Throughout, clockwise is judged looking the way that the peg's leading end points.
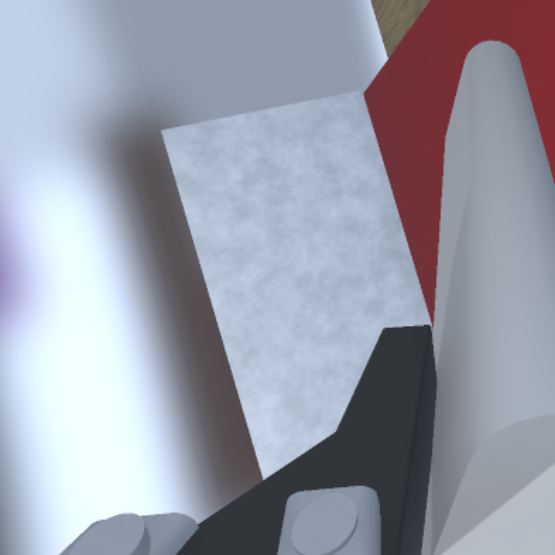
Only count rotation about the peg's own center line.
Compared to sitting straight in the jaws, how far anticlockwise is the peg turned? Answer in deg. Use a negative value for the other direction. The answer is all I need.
-17

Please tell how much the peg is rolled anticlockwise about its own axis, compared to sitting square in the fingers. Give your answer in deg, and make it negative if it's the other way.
-17

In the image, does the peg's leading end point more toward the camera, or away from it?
Away
